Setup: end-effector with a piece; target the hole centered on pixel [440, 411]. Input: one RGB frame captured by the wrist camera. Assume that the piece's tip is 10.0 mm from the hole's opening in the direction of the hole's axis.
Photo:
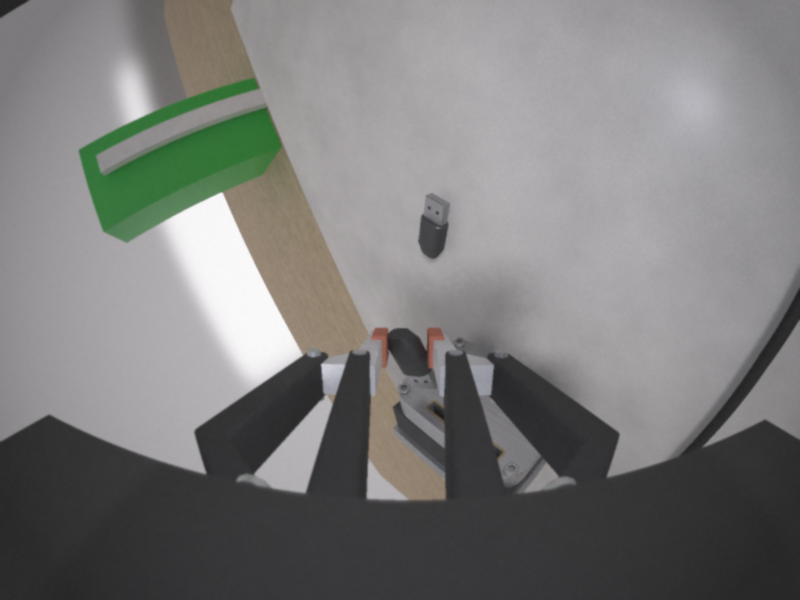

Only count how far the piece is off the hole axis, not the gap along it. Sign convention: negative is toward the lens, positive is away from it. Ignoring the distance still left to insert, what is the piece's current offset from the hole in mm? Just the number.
9
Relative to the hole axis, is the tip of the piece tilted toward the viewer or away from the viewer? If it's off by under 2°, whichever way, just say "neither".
Toward
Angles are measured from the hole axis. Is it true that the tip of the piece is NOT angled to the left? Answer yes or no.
yes
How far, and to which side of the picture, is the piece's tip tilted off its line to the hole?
15.4° to the right
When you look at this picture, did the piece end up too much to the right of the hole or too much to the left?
left
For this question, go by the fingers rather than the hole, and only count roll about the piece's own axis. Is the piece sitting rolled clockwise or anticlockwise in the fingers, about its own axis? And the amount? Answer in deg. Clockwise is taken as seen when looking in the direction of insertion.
Clockwise, 24.0°
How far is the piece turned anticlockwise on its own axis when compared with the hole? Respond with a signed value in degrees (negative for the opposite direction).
24.0
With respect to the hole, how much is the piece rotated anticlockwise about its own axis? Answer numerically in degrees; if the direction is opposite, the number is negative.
24.0
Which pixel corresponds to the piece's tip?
(426, 385)
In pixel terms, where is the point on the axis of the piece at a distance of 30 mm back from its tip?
(402, 340)
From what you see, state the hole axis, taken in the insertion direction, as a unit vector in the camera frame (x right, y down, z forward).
[0.13, 0.78, 0.61]
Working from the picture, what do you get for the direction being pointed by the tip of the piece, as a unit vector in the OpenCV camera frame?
[0.39, 0.78, 0.50]
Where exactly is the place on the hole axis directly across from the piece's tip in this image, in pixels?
(439, 400)
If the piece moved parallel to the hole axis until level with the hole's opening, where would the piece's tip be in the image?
(428, 396)
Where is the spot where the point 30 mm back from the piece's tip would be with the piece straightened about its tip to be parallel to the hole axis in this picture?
(421, 341)
